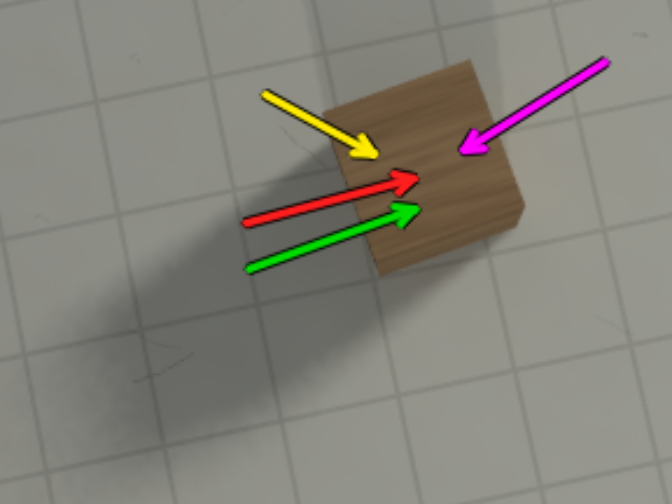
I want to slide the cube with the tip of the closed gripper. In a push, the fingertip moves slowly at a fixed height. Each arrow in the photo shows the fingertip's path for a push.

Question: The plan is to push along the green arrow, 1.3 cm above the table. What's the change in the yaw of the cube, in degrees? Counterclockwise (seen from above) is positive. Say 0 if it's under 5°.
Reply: 15
